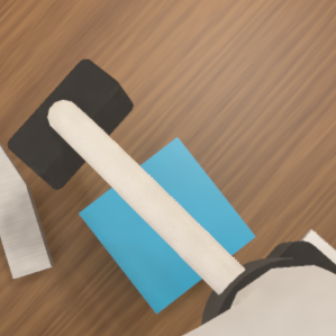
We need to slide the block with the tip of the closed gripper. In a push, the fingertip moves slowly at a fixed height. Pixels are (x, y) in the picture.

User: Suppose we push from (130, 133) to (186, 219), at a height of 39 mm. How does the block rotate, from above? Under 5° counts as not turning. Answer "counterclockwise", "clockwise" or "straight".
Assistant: clockwise
